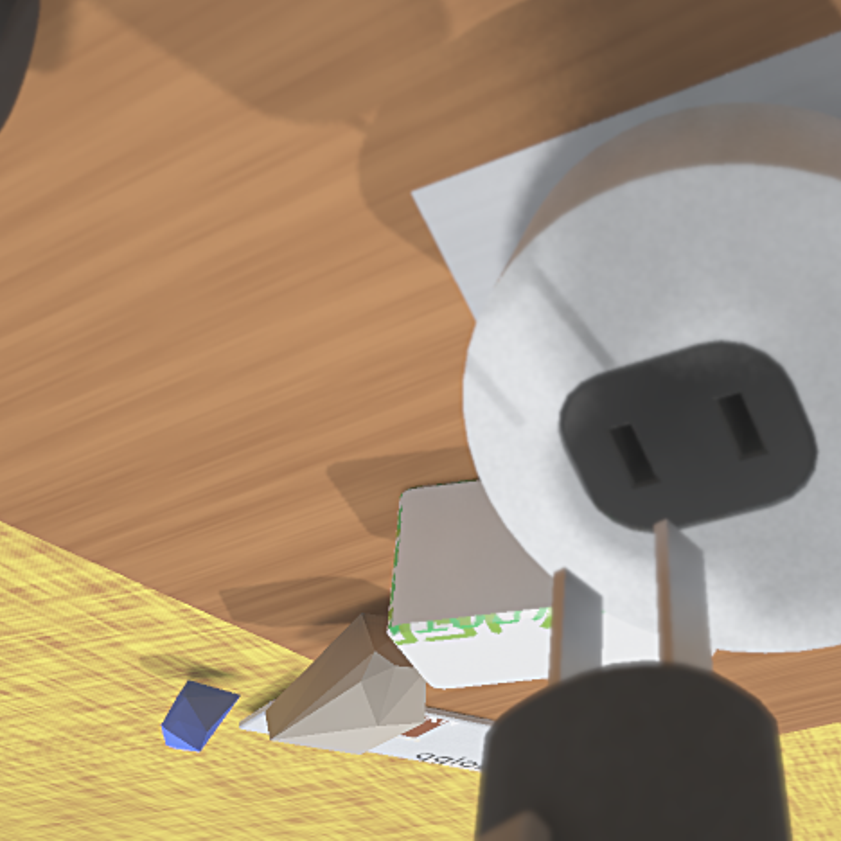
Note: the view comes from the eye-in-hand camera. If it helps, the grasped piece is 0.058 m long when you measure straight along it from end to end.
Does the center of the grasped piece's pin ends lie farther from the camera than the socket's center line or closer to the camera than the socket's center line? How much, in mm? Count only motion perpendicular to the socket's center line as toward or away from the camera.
farther, 7 mm

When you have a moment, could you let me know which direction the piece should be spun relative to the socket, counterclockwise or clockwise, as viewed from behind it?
Clockwise

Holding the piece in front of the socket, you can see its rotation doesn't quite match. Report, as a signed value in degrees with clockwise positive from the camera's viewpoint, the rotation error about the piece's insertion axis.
-13 degrees

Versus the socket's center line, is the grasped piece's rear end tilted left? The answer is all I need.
no

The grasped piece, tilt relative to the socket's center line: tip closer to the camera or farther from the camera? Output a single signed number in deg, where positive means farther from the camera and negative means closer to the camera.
-13
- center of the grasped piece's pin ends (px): (627, 558)
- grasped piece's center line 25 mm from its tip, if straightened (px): (586, 771)
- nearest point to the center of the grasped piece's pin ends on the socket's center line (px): (676, 507)
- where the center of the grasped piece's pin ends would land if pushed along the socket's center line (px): (641, 489)
